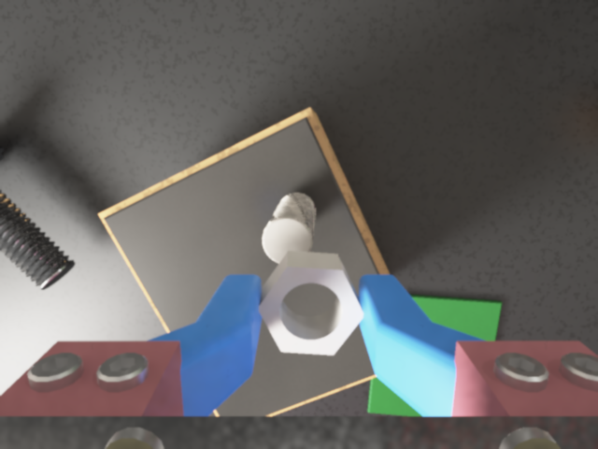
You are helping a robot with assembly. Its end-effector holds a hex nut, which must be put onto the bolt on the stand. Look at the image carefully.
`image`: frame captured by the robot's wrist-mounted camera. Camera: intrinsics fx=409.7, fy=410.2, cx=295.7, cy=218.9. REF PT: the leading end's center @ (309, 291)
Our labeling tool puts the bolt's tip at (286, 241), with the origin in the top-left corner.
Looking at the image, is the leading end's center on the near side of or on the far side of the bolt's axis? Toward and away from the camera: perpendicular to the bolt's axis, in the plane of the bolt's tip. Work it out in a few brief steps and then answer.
Leading end at (309, 291), bolt at (286, 241)
Gap along the axis ≈ 2.8 mm
Pushed straight on, it lands at (309, 286)
Its miss has a component of 39.6 px to the far side
Scale that way ≈ 4.05 px/mm
Offset = 39.6 / 4.05 = 9.8 mm
So: Far side

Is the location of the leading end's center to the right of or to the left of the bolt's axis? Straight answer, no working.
Right
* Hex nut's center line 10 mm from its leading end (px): (311, 311)
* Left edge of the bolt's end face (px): (262, 236)
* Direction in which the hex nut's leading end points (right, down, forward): [0.00, -0.25, 0.97]
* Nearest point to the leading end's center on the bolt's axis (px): (285, 245)
